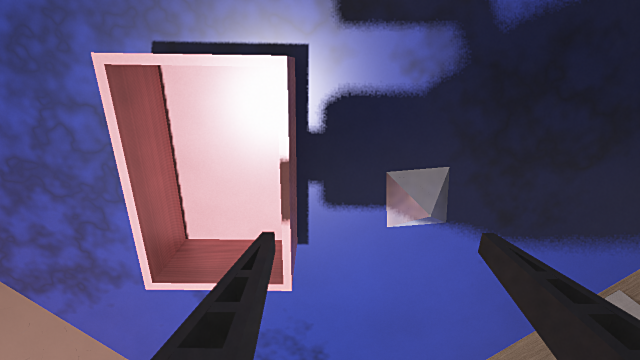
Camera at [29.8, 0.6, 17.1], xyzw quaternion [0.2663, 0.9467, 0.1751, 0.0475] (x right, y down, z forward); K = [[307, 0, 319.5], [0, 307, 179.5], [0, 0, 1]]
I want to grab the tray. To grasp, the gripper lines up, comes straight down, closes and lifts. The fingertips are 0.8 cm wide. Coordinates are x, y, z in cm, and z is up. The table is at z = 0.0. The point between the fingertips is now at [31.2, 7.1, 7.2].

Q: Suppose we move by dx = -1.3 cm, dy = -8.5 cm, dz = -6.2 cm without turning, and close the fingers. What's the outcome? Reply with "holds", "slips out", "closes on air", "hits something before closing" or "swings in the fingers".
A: closes on air
